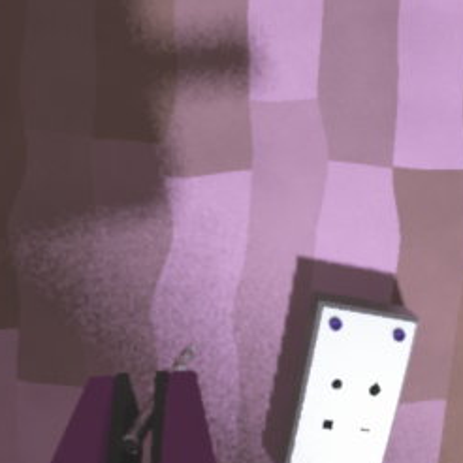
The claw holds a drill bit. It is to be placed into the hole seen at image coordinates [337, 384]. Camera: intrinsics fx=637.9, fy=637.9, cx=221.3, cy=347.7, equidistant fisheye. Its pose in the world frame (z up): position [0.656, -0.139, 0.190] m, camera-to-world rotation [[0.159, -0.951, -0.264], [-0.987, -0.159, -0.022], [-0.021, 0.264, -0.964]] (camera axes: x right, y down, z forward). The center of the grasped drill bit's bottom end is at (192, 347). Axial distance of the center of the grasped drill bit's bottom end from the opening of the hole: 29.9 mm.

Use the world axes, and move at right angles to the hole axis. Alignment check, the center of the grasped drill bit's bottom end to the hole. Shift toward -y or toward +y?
-y
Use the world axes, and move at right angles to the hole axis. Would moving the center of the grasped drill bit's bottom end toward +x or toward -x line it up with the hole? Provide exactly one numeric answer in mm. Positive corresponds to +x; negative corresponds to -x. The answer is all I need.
-12.3
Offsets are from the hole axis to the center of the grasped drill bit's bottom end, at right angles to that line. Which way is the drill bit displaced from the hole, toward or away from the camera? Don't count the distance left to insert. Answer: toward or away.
toward
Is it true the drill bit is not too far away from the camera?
Yes
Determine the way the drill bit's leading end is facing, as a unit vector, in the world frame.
[0.05, -0.11, -0.99]
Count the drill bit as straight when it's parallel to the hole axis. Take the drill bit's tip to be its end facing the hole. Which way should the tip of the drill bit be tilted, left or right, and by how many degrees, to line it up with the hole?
Left, 7 degrees
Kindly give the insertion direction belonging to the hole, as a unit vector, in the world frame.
[0.00, 0.00, -1.00]
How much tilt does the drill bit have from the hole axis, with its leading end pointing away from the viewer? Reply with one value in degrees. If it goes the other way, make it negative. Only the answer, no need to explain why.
0
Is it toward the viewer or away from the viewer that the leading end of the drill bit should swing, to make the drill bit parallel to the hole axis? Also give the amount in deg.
0°
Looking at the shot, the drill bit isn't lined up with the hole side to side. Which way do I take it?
Right
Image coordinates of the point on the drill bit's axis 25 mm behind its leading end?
(168, 385)
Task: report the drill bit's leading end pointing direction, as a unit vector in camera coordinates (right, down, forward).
[0.14, -0.29, 0.95]
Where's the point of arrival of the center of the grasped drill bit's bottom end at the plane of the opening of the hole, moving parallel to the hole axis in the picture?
(199, 318)
